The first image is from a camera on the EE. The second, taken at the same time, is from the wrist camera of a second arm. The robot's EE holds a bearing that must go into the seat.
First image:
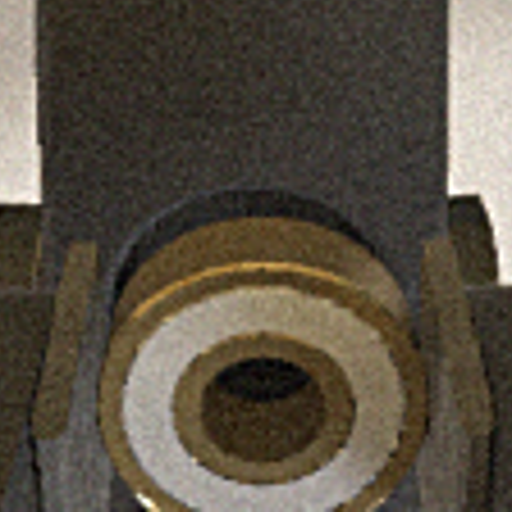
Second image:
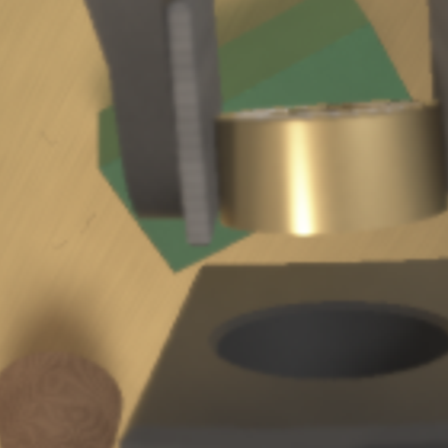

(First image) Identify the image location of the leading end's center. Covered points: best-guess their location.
(262, 353)
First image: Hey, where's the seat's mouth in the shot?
(252, 317)
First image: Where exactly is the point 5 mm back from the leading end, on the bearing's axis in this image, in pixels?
(262, 381)
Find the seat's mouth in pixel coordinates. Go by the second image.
(334, 336)
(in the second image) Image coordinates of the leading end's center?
(334, 213)
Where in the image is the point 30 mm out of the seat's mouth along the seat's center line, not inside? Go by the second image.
(327, 13)
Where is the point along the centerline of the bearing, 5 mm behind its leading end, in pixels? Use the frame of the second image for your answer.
(331, 160)
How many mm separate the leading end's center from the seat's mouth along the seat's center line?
11 mm
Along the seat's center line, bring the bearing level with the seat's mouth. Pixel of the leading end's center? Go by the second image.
(337, 328)
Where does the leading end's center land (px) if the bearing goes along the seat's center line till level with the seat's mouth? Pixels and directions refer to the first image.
(255, 290)
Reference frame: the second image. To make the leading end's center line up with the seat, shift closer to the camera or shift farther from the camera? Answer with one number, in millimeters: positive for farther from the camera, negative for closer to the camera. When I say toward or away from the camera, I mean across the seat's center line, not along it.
-2
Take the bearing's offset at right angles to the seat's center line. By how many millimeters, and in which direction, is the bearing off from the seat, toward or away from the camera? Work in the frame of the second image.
2 mm away from the camera
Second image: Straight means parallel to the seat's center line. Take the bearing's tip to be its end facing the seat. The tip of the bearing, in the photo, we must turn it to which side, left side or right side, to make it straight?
left
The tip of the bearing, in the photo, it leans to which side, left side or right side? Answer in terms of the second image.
right
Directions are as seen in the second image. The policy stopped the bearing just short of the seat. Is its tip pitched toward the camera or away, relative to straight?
Its tip is pitched toward the camera.
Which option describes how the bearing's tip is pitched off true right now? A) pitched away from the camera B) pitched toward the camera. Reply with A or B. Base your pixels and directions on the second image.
B
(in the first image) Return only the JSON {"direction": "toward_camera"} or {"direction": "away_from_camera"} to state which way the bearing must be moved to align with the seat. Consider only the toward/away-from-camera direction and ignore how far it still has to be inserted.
{"direction": "away_from_camera"}
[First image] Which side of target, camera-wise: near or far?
Near.
